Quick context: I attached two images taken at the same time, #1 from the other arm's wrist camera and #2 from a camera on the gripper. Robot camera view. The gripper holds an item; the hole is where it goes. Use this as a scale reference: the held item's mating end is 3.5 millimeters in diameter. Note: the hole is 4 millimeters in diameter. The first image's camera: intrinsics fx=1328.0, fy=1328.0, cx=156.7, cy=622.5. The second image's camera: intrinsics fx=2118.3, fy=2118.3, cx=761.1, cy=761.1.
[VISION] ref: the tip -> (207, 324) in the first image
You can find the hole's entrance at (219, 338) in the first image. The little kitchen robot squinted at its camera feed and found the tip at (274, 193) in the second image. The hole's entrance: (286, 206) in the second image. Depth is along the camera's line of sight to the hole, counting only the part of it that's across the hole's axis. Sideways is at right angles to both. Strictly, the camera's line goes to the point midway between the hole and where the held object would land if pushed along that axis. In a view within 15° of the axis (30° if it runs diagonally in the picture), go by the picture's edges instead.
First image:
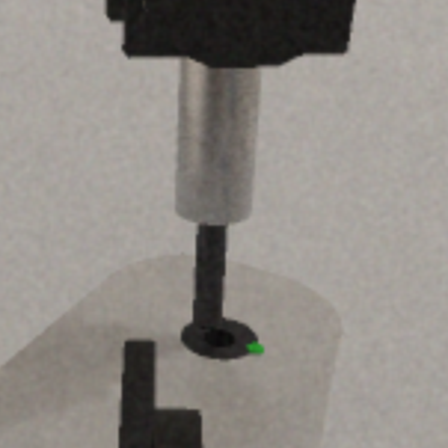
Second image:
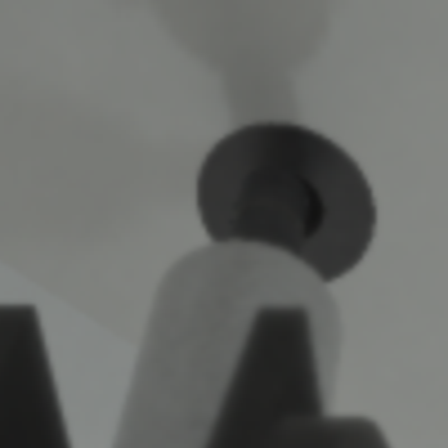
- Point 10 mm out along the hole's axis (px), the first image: (227, 262)
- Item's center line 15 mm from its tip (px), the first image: (213, 201)
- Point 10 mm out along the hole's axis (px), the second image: (250, 300)
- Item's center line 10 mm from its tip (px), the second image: (256, 285)
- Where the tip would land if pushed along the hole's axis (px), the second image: (281, 176)
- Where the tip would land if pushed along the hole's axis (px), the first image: (205, 339)

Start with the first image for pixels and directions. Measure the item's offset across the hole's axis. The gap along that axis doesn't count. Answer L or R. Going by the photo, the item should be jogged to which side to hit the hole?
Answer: R

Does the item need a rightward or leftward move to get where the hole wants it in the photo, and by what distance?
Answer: Rightward, 2 mm

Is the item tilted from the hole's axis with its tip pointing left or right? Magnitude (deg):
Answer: 2.4° right

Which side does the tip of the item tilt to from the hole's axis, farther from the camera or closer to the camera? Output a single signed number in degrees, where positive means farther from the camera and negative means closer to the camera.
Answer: -4.9
